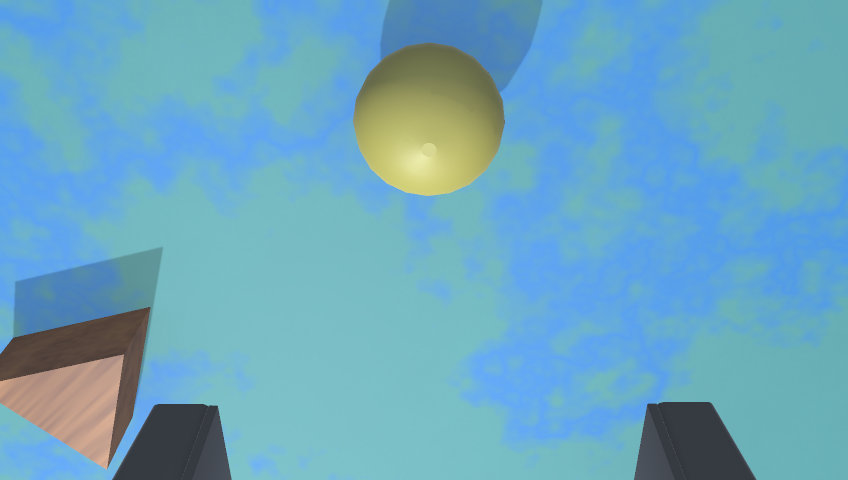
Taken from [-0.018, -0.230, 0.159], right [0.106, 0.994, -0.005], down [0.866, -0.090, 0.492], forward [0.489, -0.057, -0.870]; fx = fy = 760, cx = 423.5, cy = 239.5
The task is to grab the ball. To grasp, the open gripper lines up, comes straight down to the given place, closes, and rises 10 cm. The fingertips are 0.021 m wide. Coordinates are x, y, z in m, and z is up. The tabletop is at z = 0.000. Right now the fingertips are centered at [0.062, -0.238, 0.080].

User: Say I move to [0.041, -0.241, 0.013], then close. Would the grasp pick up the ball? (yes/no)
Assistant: yes

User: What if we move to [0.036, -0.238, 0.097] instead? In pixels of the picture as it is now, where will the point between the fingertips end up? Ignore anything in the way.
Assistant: [408, 399]

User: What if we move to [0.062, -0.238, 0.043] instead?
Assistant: [431, 310]

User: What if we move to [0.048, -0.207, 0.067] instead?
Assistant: [633, 306]

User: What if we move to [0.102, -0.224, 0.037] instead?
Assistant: [516, 439]

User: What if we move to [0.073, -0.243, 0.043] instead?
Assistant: [411, 357]

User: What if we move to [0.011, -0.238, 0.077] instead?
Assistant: [386, 106]

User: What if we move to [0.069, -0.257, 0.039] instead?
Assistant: [338, 333]
